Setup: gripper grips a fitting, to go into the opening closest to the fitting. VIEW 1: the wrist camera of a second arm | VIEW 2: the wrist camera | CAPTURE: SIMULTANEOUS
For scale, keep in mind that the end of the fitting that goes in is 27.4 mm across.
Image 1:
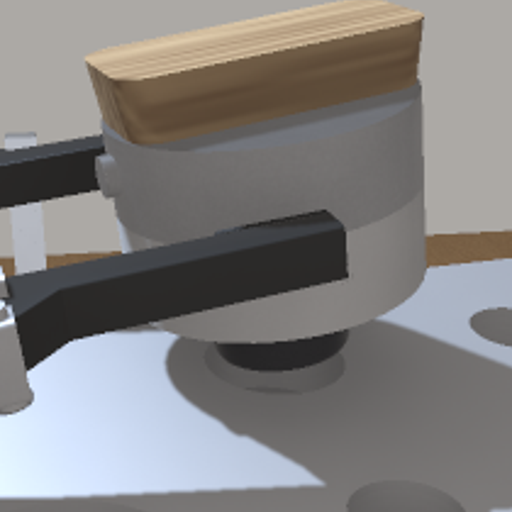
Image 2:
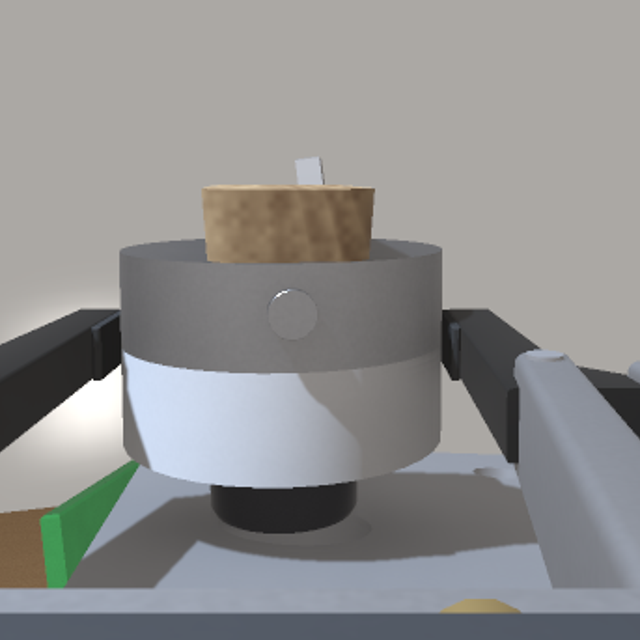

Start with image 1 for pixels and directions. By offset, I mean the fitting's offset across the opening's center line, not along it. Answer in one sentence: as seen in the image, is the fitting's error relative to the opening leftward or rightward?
Its error is rightward.
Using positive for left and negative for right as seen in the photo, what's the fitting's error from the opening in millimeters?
-1 mm
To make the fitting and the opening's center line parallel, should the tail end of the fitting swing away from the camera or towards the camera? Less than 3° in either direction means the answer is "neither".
neither
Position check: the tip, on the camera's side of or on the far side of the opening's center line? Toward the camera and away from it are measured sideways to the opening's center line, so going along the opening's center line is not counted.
Far side
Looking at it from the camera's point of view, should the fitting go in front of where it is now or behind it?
front
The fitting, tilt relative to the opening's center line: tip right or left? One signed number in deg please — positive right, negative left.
9.3
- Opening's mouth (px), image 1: (274, 359)
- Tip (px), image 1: (282, 341)
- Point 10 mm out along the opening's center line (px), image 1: (278, 314)
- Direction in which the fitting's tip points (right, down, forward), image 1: [0.12, 0.84, 0.53]
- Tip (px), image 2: (284, 505)
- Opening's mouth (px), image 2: (294, 523)
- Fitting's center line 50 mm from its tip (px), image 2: (283, 238)
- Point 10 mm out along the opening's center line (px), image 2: (298, 468)
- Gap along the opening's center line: 3 mm
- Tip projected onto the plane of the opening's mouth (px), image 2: (283, 520)
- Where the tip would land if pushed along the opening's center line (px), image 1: (281, 354)
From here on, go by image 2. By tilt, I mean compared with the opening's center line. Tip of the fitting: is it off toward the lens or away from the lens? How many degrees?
Away from the lens, 8.6°
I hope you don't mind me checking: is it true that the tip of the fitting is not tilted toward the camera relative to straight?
Yes
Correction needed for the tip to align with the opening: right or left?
Right
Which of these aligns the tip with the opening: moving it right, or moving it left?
Right
